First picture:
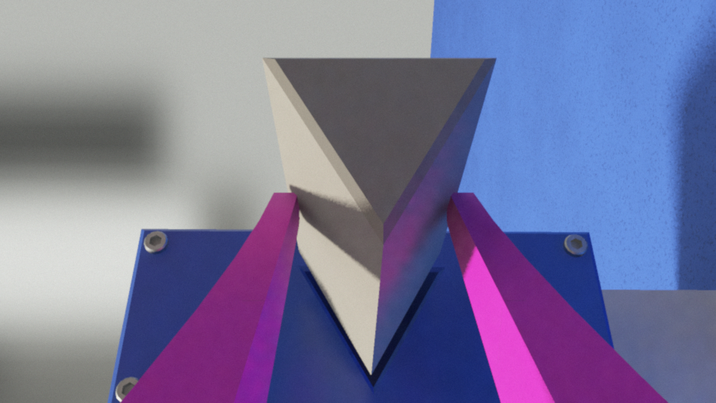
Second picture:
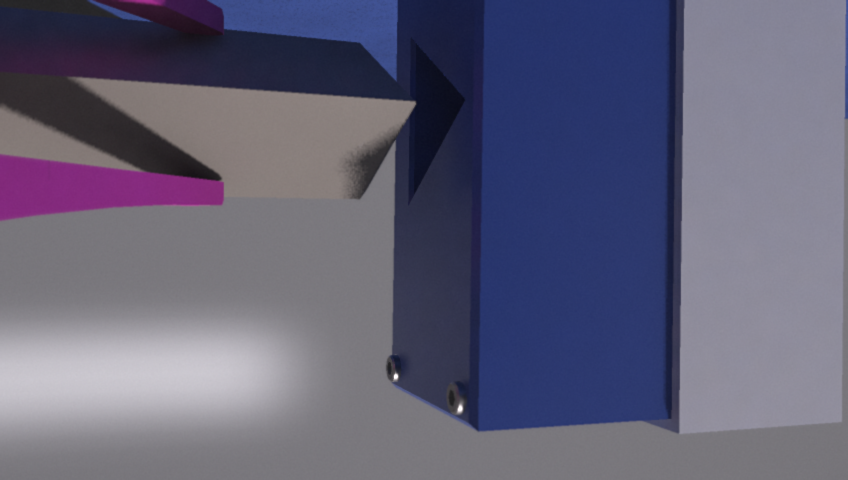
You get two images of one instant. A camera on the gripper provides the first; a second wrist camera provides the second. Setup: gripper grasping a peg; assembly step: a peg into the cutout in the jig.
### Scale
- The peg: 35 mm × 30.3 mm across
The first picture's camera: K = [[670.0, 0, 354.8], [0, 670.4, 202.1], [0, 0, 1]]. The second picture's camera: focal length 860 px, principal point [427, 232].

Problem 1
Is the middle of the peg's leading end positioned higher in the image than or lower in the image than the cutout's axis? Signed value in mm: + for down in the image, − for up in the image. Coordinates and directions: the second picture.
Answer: 0.8

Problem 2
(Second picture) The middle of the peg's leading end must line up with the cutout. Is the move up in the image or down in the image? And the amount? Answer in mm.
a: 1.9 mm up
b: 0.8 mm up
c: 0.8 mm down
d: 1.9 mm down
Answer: b

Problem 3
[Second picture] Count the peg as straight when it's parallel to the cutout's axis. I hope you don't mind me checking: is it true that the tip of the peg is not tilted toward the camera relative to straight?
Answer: Yes

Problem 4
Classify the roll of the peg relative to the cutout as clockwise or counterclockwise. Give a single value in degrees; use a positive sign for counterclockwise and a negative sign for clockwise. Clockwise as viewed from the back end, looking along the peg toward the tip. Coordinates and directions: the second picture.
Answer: 0.0

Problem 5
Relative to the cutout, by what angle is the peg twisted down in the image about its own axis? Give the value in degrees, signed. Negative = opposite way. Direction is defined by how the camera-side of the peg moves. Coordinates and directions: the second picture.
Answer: 0.0

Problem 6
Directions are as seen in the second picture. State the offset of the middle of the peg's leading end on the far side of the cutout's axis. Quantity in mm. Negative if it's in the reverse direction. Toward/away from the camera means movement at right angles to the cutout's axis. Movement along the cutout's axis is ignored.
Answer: -0.9

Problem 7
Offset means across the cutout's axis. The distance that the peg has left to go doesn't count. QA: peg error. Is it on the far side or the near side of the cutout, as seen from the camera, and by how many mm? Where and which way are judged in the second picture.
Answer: Near side, 0.9 mm
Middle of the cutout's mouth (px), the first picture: [372, 306]
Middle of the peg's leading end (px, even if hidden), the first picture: [370, 292]
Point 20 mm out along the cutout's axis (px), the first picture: [375, 271]
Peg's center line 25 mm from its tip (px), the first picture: [372, 252]
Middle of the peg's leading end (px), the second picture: [381, 115]
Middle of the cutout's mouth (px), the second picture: [426, 114]
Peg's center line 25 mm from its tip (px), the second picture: [266, 108]
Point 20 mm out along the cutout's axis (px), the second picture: [336, 108]
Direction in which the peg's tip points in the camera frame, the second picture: [0.91, 0.00, 0.42]
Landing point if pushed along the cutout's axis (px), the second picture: [427, 118]
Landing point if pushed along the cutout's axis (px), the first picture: [368, 309]
